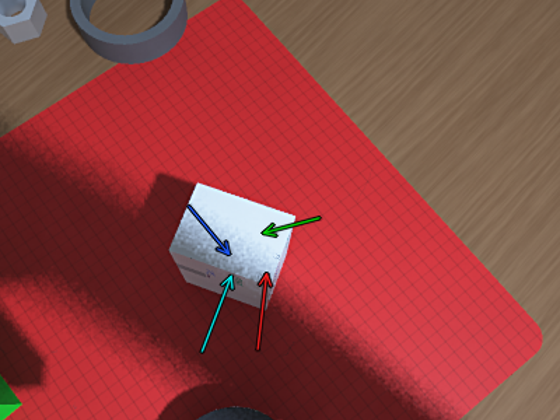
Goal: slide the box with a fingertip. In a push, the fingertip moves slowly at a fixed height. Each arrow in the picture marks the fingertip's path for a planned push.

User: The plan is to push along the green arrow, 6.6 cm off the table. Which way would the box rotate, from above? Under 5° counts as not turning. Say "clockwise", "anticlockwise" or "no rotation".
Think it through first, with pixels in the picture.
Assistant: The push goes from (319, 218) to (263, 233).
In the picture, it goes mostly left.
The center of mass is at (234, 252). Projected to the push's height, it's at (233, 241).
The push's line passes through the center of mass.
Pushing left, through the center of mass, slides it with almost no turn.
Answer: no rotation
